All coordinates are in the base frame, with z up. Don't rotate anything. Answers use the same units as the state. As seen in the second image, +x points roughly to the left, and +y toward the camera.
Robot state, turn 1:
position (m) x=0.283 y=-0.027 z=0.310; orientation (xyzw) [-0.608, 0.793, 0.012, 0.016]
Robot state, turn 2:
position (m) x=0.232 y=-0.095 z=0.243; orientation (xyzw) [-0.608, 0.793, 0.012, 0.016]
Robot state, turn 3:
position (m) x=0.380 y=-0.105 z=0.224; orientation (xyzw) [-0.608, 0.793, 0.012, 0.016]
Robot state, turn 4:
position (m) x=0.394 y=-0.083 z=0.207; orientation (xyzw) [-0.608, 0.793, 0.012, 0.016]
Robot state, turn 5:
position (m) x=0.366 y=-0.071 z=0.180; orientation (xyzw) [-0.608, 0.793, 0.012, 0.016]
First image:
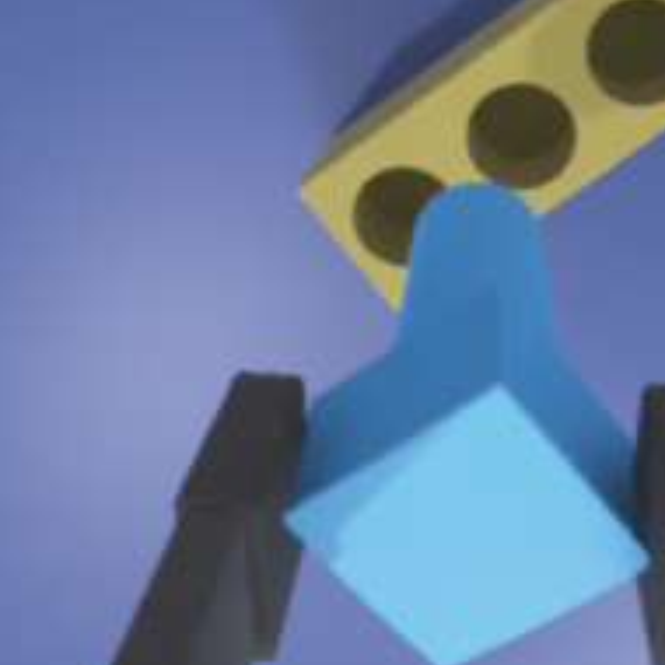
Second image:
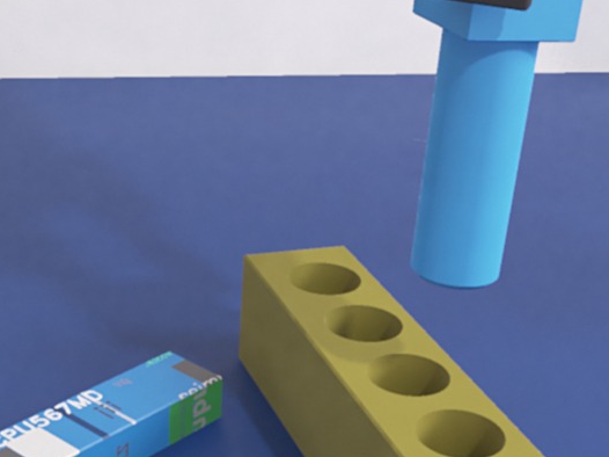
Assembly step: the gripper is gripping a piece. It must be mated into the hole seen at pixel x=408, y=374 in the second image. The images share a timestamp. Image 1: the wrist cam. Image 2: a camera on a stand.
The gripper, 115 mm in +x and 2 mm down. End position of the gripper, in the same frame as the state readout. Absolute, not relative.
x=0.481 y=-0.071 z=0.178

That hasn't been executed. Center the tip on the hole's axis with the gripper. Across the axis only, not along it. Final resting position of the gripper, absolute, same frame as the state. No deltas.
x=0.375 y=-0.083 z=0.180
